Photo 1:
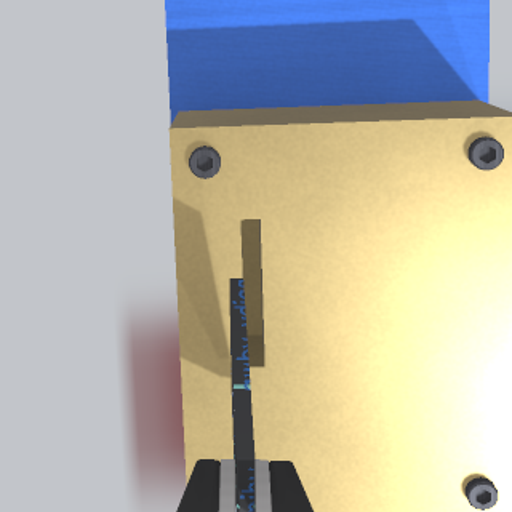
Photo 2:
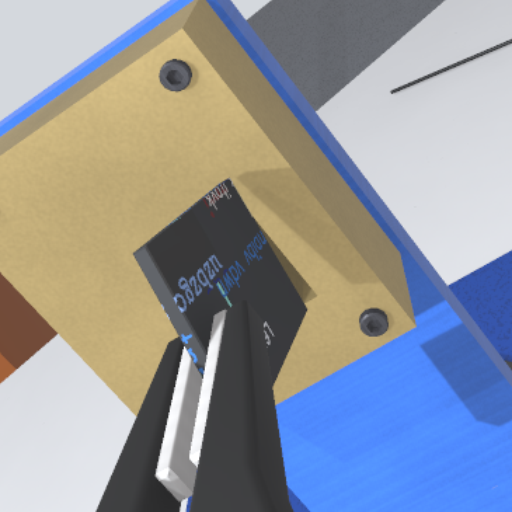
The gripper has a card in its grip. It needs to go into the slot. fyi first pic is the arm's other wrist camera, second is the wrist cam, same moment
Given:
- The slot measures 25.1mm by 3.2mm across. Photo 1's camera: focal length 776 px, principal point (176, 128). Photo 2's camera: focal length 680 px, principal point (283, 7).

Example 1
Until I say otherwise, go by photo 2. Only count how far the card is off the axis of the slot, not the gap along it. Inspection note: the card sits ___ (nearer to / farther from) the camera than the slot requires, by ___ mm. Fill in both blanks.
Nearer to, 5.4 mm

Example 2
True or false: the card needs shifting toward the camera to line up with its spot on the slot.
False

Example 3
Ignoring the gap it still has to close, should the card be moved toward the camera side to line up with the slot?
No

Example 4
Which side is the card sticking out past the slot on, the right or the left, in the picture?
left

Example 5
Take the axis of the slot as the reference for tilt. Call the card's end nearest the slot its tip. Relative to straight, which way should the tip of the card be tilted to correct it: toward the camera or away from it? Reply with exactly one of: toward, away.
toward

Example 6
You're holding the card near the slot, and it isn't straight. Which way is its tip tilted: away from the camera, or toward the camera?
away

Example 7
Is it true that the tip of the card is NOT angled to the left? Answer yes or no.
yes

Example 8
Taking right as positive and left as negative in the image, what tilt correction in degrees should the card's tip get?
-13°
